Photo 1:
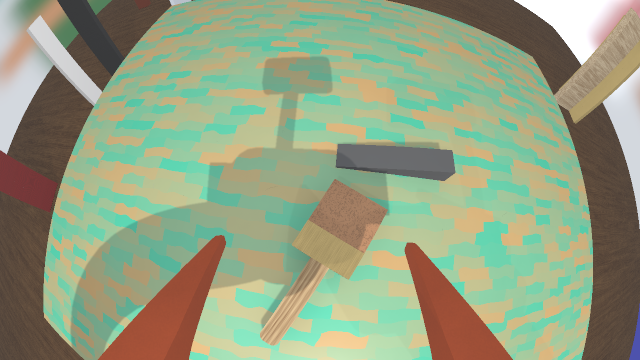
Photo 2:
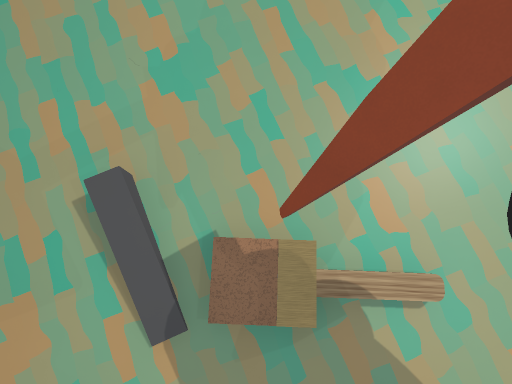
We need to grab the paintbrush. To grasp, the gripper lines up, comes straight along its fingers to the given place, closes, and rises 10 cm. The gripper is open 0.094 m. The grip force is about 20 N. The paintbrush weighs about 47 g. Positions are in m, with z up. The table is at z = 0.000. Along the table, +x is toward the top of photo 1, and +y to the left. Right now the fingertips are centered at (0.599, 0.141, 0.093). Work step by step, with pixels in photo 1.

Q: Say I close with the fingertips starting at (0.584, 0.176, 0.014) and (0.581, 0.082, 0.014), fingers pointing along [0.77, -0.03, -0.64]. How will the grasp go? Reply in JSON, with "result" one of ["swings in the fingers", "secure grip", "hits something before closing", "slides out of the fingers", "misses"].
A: Open fingertips: (272, 268) and (384, 271)
Their height above the table: 0.014 m
Way in: clear.
The fingers overlap it by 0.002 m from their tips.
They meet a corner or a slope.
That's too steep for friction to hold.
Answer: {"result": "slides out of the fingers"}
